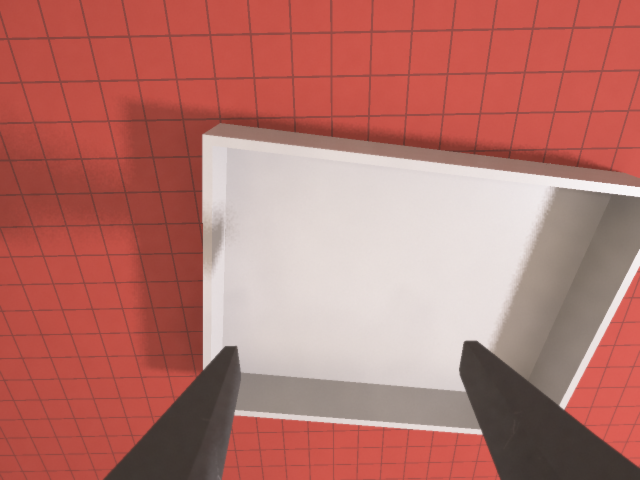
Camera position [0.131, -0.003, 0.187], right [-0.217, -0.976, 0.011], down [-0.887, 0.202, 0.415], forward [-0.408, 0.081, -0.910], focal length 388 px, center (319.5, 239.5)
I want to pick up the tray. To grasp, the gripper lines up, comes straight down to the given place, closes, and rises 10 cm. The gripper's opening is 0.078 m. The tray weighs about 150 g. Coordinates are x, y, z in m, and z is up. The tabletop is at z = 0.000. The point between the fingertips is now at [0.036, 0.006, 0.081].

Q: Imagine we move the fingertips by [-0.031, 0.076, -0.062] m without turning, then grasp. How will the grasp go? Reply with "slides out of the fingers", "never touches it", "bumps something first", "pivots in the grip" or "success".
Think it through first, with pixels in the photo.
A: Open fingertips: [143, 349] and [286, 346]
Their height above the table: 0.019 m
Way in: clear.
The fingers overlap it by 0.013 m from their tips.
Width at the pads: 0.006 m
Once gripped, the pads press on it head-on.
Weight: about 150 g
Center of mass: [400, 292], 0.105 m horizontally from the middle of where it's gripped
The pads can hold that.
Answer: success
